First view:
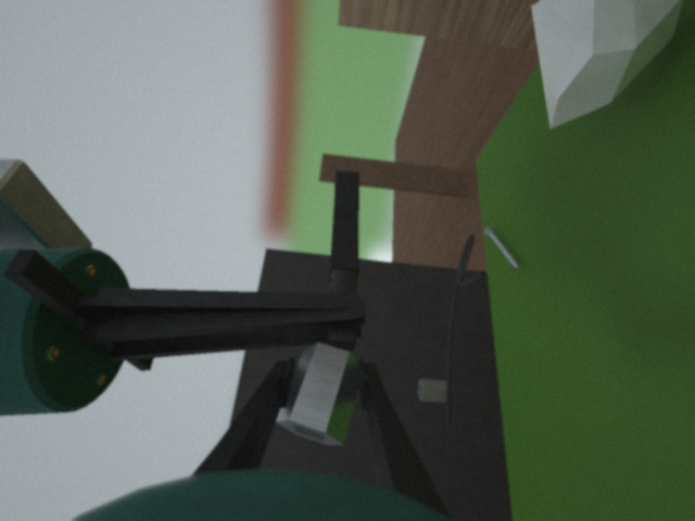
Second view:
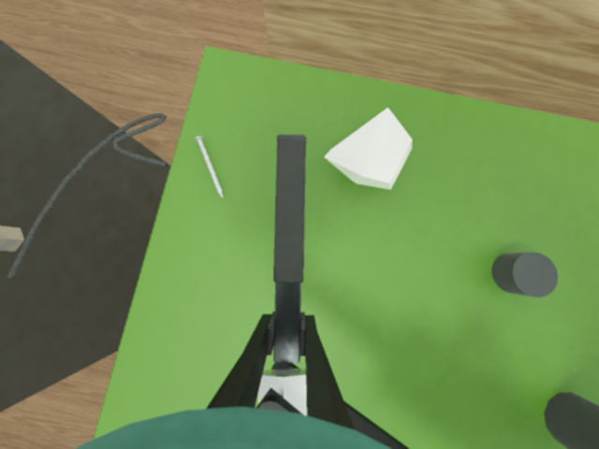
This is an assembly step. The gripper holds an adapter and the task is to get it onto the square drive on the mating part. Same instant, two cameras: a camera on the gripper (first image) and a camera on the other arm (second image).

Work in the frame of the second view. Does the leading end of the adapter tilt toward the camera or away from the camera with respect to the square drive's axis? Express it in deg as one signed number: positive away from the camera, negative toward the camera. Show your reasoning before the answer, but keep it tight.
Leading end at (286, 371)
10 mm back along its center line: (286, 396)
If it were straight, that would be at (285, 394)
The difference has a component of 2.9 px toward the camera
At about 1.11 px/mm, that's 2.9 / 1.11 = 2.6 mm
Its rear end leans asin(2.6 / 10) = 15° that way, so its leading end points away from the camera
So: 15

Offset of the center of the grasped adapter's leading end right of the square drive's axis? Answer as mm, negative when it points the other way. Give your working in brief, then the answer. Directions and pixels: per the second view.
Leading end at (286, 371), square drive at (287, 357)
Gap along the axis ≈ 5.5 mm
Pushed straight on, it lands at (286, 359)
Its miss has a component of 0.4 px left
Scale that way ≈ 2.07 px/mm
Offset = 0.4 / 2.07 = 0.2 mm
So: -0.2

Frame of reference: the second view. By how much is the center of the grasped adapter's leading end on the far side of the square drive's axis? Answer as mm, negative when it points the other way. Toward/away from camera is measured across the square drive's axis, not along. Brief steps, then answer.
The second view: leading end at (286, 371), square drive at (287, 357)
The first view: leading end at (333, 357), square drive at (341, 345)
Let g be the gap along the axis, d the offset away from the second view's camera, and s the offset to the right in the second view
s ≈ -0.2 mm
In the second view it looks 6.3 mm out along the axis: 0.94 g - 0.35 d = 6.3
In the first view it looks -3.2 mm across the axis (right is positive): 1.0 d + 0.09 s = -3.2
Solving: g = 5.5 mm, d = -3.2 mm
So: -3.2

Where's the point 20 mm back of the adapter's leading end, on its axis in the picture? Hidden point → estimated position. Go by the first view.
(318, 403)

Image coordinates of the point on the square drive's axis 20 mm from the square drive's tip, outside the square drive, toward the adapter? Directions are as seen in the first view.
(339, 392)

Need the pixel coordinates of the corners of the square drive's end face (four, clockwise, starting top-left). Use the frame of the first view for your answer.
(327, 339), (356, 341), (354, 351), (326, 350)

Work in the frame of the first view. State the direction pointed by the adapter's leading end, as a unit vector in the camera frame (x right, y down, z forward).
[0.29, -0.74, 0.61]

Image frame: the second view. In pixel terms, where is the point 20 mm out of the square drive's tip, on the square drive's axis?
(286, 400)

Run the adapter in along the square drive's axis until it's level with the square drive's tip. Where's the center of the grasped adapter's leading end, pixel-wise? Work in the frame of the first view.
(334, 345)

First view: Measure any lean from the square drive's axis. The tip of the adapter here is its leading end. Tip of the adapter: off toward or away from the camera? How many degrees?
Away, 3°

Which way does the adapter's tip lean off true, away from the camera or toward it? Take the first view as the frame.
Away

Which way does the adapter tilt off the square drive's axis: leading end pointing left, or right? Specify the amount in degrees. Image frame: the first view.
15° right

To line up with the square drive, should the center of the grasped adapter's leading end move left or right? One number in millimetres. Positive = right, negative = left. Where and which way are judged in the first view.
3.2

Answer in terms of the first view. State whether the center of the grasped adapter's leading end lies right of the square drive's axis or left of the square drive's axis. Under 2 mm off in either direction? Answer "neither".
left
